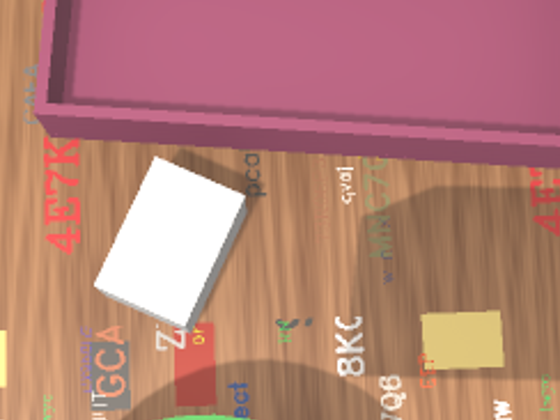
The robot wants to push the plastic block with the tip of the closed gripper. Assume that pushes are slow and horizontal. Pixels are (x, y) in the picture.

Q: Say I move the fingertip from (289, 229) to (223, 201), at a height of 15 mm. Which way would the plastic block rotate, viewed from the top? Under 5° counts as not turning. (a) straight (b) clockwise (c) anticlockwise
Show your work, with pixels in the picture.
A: In the picture, it goes mostly left.
The center of mass is at (173, 247).
The push's line passes above the center of mass.
Pushing left, above the center of mass, turns it counterclockwise.
Answer: c
